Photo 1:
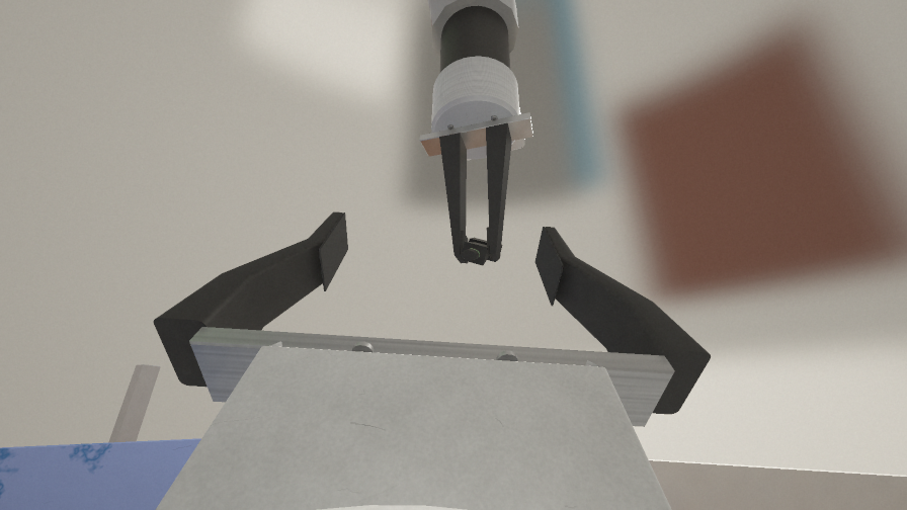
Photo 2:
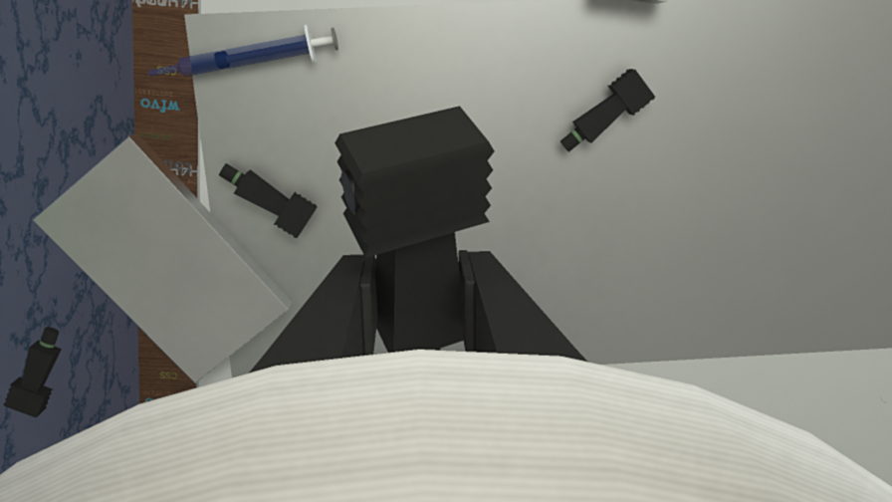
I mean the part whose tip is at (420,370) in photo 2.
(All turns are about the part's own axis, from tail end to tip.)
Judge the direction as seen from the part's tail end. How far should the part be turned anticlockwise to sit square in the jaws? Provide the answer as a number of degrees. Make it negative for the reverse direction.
-21
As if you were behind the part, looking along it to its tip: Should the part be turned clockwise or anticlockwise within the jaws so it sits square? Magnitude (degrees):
clockwise, 21 degrees
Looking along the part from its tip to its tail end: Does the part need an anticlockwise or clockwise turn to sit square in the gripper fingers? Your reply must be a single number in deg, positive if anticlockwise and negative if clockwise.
21
